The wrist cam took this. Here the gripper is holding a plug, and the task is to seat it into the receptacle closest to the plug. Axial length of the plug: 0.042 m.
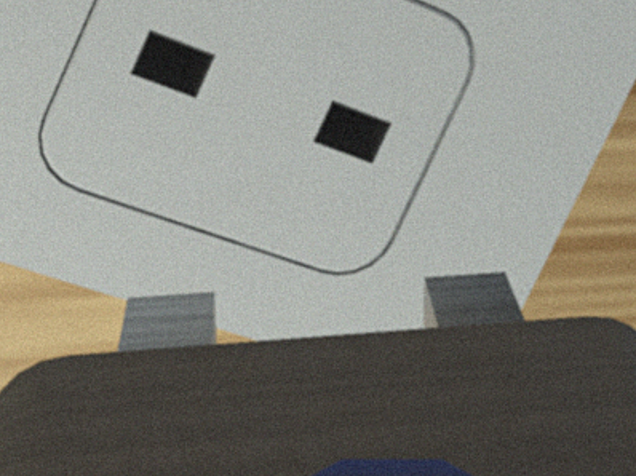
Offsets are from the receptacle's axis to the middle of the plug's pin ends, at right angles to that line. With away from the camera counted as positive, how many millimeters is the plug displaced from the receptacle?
2.9 mm
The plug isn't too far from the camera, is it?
Yes, it is.
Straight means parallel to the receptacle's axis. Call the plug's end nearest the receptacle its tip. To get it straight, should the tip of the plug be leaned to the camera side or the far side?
Lean it 4° to the far side.
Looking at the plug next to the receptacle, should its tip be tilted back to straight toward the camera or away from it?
Its tip should be tilted back away from the camera.
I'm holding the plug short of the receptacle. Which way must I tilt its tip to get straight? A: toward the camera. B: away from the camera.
B
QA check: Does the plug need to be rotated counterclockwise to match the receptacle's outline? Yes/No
No
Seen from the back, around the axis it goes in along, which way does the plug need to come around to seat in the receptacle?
Clockwise
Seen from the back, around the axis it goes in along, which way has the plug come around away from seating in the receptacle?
Counterclockwise
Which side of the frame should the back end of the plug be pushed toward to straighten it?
Right
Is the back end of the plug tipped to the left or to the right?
left
